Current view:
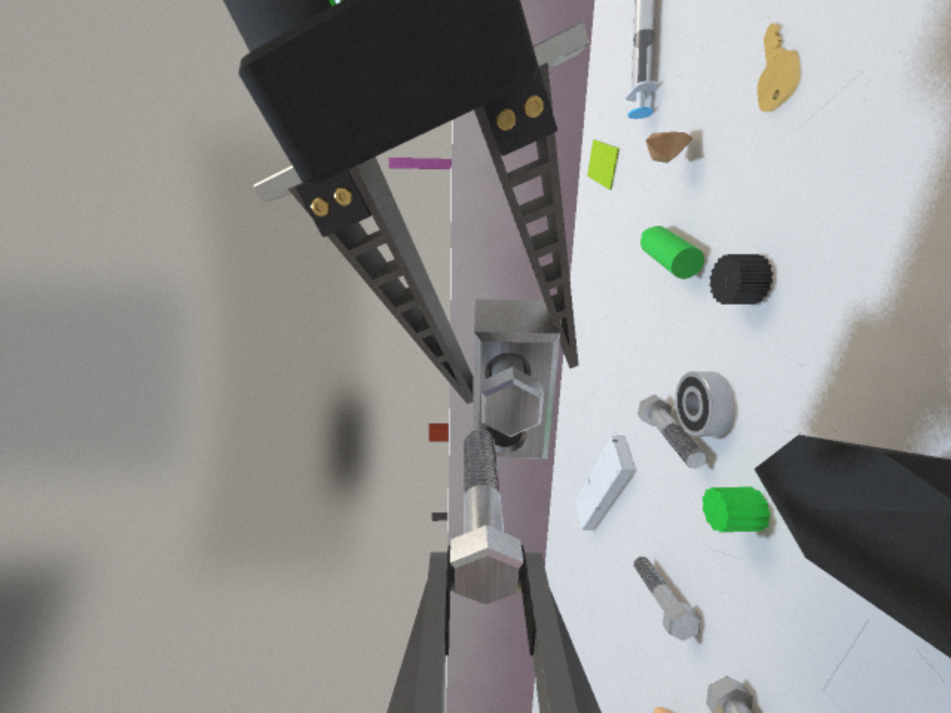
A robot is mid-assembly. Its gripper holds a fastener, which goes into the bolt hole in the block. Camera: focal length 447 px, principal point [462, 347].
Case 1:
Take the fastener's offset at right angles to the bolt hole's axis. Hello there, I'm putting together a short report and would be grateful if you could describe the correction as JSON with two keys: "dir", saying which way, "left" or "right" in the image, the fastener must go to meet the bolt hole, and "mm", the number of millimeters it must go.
{"dir": "right", "mm": 9.8}
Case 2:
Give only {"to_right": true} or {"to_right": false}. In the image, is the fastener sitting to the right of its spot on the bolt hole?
{"to_right": false}
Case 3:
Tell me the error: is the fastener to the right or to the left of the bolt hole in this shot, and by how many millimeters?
To the left, 9.8 millimeters
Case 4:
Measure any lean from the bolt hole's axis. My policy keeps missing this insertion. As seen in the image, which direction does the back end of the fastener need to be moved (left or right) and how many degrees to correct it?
Left, 2 degrees
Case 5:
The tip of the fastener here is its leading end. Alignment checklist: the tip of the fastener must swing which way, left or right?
right
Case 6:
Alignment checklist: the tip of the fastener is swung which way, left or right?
left
